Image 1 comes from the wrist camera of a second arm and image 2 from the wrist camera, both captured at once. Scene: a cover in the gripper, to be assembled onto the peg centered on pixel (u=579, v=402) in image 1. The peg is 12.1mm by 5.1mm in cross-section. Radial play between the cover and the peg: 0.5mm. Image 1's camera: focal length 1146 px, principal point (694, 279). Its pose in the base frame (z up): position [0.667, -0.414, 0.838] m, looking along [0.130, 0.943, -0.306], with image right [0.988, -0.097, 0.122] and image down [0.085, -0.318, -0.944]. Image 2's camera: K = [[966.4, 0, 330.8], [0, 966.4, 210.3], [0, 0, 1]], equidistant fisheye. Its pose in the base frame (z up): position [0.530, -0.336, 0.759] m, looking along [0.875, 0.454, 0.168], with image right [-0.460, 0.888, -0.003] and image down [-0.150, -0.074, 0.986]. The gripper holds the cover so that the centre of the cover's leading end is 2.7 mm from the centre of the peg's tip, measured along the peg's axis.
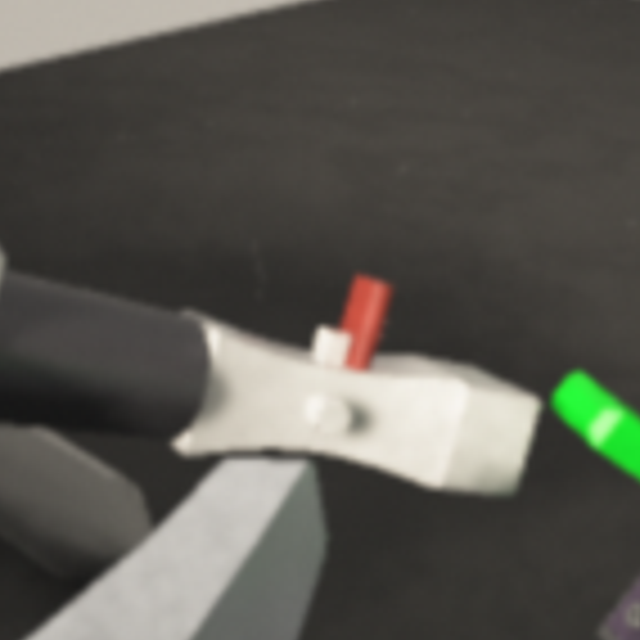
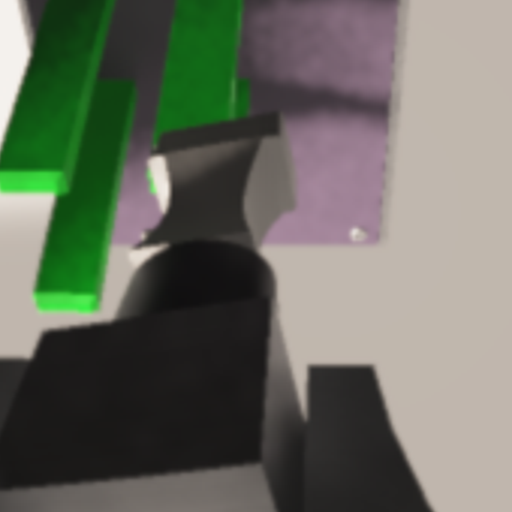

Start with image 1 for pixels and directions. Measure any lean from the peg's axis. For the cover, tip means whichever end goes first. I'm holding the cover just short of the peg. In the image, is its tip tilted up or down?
Up
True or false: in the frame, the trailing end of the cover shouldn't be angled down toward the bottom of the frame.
True
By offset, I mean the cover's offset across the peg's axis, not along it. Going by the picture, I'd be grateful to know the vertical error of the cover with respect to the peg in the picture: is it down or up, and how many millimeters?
Down, 9 mm
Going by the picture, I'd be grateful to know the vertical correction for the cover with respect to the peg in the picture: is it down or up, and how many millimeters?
Up, 9 mm
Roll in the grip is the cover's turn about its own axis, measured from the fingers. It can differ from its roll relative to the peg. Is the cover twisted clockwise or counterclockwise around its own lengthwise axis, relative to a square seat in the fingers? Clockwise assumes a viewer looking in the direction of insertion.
Counterclockwise
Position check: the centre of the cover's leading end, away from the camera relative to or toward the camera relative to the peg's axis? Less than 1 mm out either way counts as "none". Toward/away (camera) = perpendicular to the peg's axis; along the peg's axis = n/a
Away
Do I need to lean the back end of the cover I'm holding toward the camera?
Yes.
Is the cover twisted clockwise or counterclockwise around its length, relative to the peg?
Counterclockwise
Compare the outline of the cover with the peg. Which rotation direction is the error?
Counterclockwise
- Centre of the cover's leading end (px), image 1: (491, 429)
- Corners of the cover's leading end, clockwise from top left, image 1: (471, 367), (541, 400), (514, 498), (446, 454)
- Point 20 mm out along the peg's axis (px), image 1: (460, 316)
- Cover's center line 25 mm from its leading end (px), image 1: (292, 396)
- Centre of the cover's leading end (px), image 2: (228, 156)
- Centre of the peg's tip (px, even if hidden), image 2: (187, 187)
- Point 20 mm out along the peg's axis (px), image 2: (176, 289)
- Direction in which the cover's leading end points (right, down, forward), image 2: [-0.01, -0.46, 0.89]
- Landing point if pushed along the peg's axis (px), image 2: (229, 144)
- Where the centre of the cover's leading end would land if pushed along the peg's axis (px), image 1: (506, 439)
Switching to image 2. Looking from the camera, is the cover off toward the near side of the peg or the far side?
Near side
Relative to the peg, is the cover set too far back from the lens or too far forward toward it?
Too far forward toward the lens, 10 mm.
